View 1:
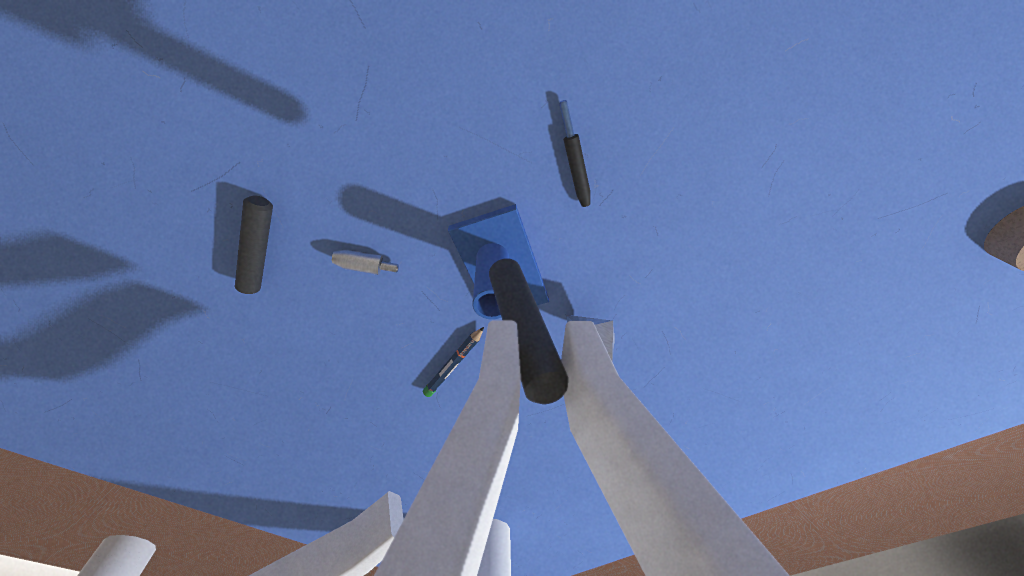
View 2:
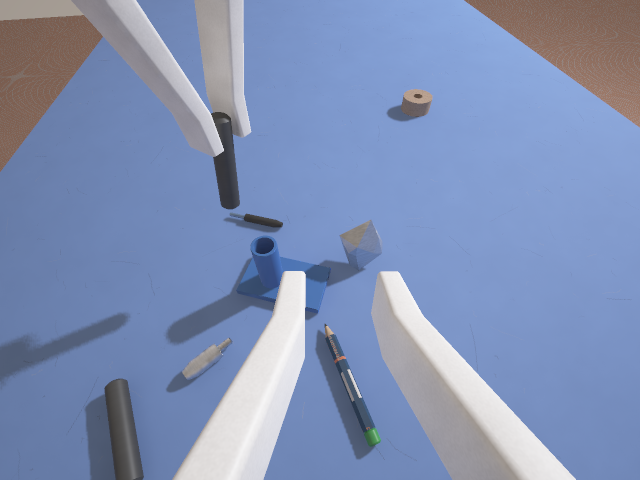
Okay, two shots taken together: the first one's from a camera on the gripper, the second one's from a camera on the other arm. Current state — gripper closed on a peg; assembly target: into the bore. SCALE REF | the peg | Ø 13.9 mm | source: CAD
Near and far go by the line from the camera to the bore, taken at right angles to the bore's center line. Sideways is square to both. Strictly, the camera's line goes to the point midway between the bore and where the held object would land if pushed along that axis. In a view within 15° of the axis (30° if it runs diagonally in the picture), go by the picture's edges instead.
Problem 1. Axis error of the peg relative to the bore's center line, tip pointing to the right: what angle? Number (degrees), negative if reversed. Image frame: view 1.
-11

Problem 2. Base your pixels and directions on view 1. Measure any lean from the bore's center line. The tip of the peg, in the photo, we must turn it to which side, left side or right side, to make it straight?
right

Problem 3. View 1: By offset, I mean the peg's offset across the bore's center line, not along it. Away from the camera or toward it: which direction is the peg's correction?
Away from the camera.
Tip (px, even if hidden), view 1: [503, 269]
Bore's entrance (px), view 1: [491, 305]
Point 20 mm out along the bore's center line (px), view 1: [491, 331]
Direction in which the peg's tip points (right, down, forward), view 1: [-0.22, -0.58, 0.79]
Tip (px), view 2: [230, 205]
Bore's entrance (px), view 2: [263, 245]
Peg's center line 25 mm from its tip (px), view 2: [226, 176]
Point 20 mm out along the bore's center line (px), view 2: [259, 228]
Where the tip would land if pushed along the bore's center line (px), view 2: [236, 221]
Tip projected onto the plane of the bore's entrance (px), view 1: [503, 248]
